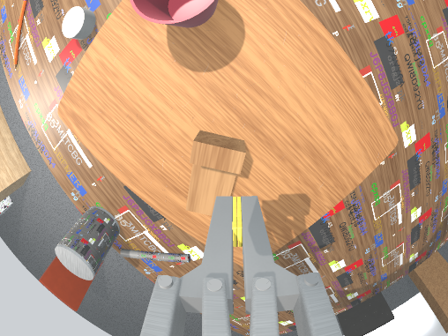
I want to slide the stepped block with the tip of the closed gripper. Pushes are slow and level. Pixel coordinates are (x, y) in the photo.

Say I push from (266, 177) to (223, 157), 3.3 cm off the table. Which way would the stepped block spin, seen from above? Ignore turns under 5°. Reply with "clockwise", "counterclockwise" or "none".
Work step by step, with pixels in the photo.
In the photo, it goes mostly left.
The center of mass is at (214, 168). Projected to the push's height, it's at (213, 175).
The push's line passes above the center of mass.
Pushing left, above the center of mass, turns it counterclockwise.
Answer: counterclockwise
